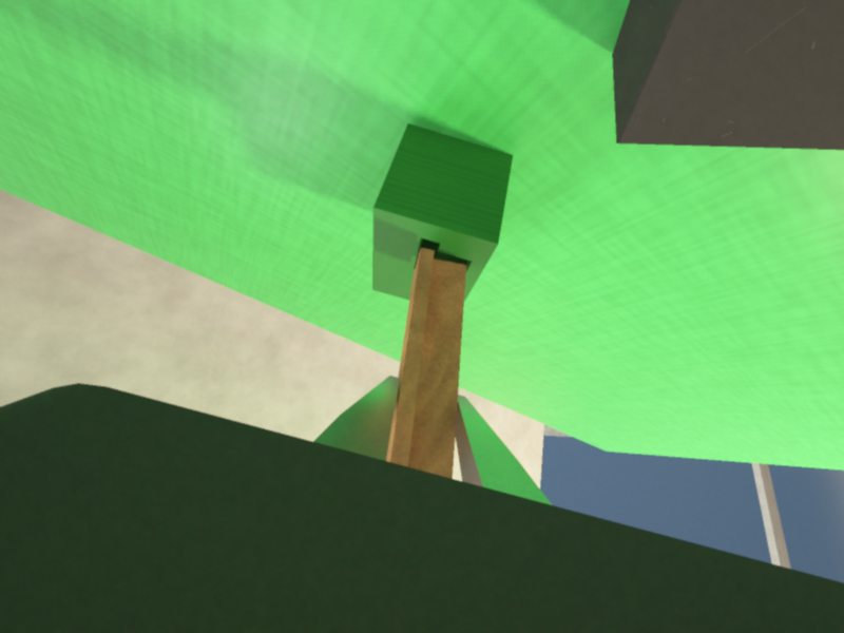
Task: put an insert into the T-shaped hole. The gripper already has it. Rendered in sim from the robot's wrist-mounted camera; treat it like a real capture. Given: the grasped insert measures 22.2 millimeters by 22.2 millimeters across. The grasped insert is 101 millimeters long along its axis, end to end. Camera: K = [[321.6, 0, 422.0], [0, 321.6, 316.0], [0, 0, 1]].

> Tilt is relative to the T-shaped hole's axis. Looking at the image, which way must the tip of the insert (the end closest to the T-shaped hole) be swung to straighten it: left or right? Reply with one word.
right
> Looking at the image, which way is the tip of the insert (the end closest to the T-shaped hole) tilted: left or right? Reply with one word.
left
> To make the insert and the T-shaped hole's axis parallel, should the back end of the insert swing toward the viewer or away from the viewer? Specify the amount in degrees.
toward, 0.4°
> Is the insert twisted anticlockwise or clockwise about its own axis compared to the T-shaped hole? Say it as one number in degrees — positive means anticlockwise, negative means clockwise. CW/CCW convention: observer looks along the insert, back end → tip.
-1.4
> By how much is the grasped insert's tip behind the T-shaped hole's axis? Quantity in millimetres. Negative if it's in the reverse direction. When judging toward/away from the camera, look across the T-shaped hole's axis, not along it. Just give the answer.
-2.2
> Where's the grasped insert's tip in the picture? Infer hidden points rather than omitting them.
(440, 265)
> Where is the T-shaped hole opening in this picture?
(442, 261)
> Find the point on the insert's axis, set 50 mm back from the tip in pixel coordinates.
(429, 369)
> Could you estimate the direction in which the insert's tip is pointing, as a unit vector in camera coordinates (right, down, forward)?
[0.11, -0.90, 0.43]
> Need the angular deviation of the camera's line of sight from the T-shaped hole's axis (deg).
54.0°
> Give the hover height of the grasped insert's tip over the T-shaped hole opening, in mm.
3.6 mm
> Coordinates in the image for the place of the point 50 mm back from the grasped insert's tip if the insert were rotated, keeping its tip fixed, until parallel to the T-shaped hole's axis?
(414, 366)
